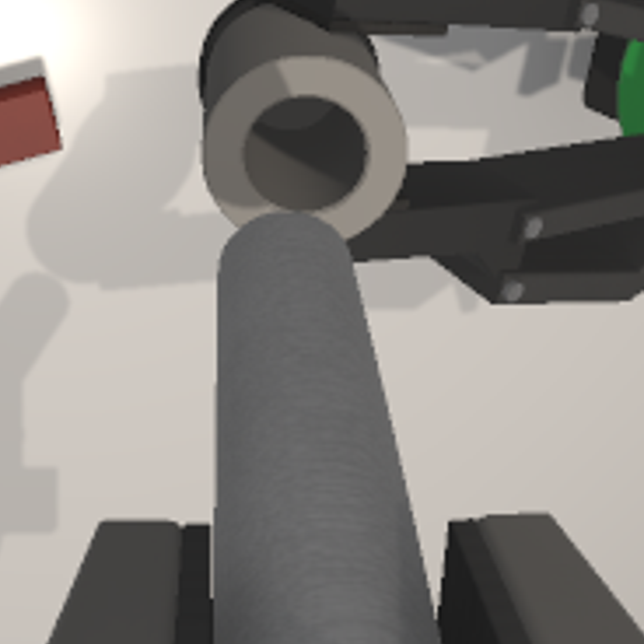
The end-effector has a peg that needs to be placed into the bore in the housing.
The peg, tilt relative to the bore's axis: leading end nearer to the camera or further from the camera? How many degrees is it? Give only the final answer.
0°
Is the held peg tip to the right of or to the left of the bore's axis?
left
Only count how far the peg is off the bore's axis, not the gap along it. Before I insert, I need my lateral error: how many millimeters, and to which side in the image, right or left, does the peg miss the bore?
5.3 mm, left
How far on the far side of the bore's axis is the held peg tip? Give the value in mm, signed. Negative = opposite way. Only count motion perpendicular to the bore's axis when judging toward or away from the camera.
+6.7
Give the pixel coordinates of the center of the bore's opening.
(305,156)
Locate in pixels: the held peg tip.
(284,267)
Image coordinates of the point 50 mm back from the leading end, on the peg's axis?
(313,524)
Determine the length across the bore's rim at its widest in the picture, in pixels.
124 px
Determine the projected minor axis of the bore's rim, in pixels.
115 px
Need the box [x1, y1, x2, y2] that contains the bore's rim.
[243, 97, 367, 213]
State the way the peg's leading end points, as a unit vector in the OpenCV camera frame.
[0.00, -0.47, 0.88]
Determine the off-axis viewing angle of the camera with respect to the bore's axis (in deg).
21°
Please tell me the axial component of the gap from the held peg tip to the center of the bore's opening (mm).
21.2 mm
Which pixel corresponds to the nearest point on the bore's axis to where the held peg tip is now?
(317,215)
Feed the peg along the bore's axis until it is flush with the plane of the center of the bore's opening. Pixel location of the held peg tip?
(277,202)
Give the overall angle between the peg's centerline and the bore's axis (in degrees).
0°
